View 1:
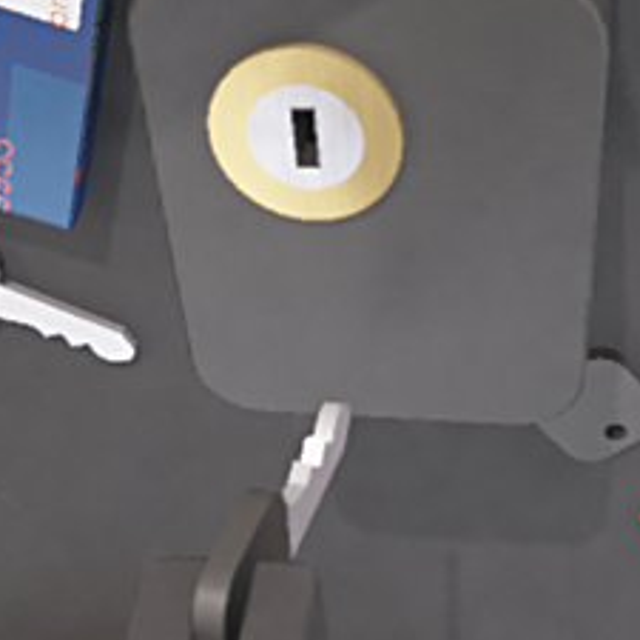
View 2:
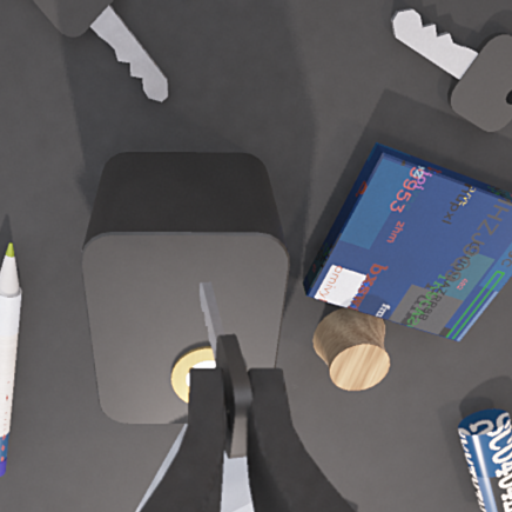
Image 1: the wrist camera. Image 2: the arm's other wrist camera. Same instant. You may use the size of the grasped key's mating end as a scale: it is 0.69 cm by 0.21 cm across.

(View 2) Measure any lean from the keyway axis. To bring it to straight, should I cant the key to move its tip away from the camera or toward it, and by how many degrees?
Tip away from the camera, 7°
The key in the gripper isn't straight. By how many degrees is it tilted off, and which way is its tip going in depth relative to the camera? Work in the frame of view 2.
7°, tip toward the camera
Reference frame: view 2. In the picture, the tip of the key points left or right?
left
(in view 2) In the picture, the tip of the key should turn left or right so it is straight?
right
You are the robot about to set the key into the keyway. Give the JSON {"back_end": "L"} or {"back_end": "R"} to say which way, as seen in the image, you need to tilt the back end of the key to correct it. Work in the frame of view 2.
{"back_end": "L"}
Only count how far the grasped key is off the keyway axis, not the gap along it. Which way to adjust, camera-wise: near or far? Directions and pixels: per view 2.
Far.
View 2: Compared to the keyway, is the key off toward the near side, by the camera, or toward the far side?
Toward the near side, 34 mm.
